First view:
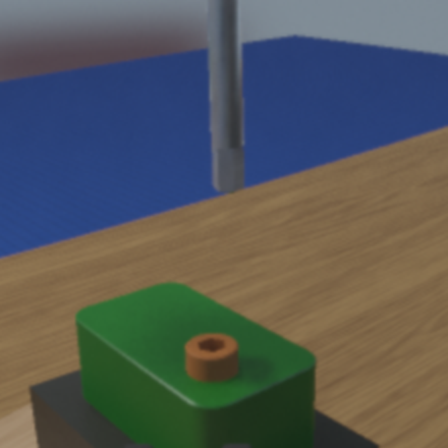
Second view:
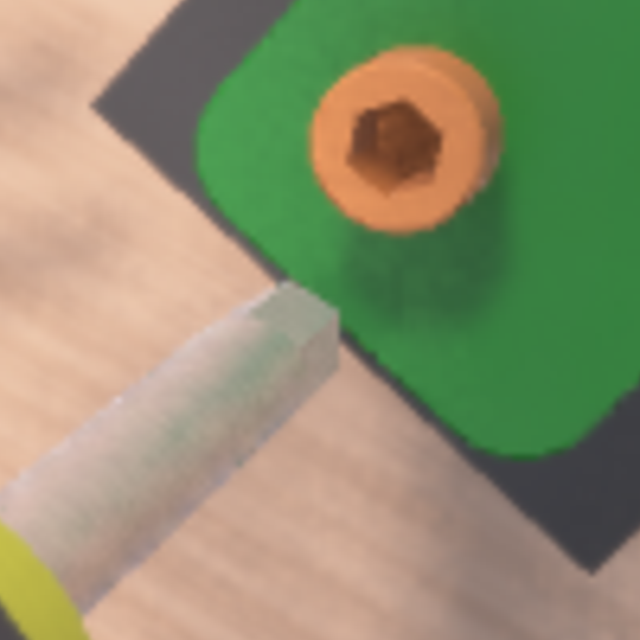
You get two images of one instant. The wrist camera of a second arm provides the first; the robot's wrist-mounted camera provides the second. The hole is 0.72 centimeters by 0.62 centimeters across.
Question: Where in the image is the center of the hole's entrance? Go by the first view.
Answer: (211, 345)
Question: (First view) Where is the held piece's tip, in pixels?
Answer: (228, 189)
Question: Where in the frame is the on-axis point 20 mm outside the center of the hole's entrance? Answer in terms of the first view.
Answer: (209, 266)
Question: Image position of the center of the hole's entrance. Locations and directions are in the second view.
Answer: (394, 148)
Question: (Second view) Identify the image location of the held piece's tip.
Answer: (291, 335)
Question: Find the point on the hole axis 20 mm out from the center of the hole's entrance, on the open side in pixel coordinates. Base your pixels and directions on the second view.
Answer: (321, 203)
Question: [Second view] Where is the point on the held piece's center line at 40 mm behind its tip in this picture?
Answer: (67, 530)
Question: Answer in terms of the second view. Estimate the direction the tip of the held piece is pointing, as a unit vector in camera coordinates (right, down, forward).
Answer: [0.43, -0.24, 0.87]
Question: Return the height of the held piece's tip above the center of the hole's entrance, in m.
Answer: 0.0375 m
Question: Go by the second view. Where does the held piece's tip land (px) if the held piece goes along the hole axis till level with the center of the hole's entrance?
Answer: (433, 211)
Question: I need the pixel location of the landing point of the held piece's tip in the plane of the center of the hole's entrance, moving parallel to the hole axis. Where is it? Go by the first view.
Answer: (232, 340)
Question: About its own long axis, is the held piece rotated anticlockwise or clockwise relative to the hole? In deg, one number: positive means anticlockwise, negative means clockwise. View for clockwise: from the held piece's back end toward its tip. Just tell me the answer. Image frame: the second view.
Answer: 11
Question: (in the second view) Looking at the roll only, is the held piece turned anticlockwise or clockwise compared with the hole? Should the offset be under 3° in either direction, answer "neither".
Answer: anticlockwise
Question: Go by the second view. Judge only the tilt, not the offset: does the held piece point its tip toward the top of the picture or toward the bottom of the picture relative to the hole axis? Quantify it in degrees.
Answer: 0°
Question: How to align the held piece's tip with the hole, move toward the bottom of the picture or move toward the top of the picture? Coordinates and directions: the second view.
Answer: up
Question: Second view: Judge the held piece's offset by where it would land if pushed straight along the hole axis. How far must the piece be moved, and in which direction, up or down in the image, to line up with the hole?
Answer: 4.2 mm up
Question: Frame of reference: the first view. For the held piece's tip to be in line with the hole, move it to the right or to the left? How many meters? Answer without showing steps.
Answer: left, 0.0048 m
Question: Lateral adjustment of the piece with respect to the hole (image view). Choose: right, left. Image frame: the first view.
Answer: Left
